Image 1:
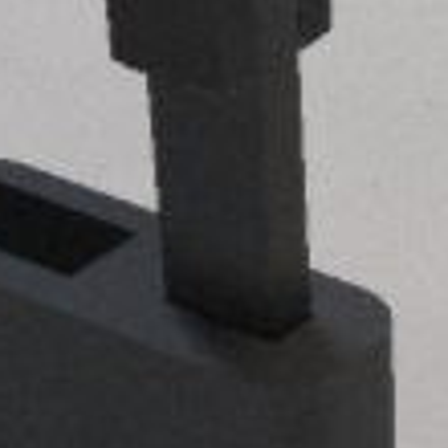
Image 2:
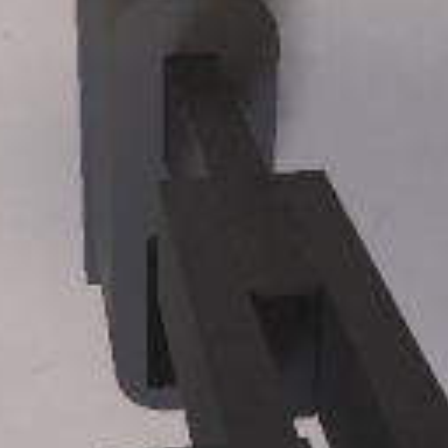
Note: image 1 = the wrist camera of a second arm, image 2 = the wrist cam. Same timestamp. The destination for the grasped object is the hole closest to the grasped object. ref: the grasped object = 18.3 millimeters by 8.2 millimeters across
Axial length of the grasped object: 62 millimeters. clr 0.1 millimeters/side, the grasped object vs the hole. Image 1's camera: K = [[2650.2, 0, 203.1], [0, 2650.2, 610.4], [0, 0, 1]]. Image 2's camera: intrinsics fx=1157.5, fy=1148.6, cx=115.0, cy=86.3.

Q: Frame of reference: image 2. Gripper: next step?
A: It's lined up and straight, so push it straight in.
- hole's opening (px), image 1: (237, 306)
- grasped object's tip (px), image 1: (237, 305)
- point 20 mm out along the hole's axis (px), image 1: (229, 168)
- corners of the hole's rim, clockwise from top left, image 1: (162, 299), (204, 271), (314, 313), (273, 342)
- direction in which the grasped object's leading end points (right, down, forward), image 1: [0.07, 0.79, 0.61]
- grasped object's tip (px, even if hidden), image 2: (190, 109)
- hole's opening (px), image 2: (190, 109)
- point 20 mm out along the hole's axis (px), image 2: (213, 171)
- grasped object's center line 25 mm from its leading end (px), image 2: (221, 190)
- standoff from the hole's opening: 0 mm
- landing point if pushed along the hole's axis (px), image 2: (190, 109)
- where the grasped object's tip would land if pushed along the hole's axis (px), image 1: (238, 306)

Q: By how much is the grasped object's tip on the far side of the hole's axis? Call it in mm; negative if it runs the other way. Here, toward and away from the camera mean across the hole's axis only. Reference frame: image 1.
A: 0
